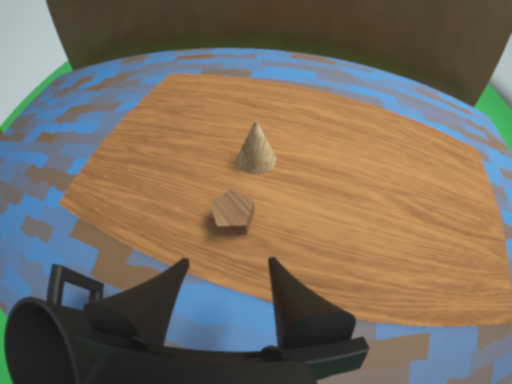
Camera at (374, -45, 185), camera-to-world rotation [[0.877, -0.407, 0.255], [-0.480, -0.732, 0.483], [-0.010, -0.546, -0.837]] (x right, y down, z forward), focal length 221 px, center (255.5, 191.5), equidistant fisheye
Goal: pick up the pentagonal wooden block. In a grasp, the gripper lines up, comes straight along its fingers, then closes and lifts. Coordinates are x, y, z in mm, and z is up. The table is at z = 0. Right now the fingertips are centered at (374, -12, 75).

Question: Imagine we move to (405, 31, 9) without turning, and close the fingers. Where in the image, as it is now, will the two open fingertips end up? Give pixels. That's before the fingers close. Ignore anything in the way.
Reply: (224, 225) and (271, 223)

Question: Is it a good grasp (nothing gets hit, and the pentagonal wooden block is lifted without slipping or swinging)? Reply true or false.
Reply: false
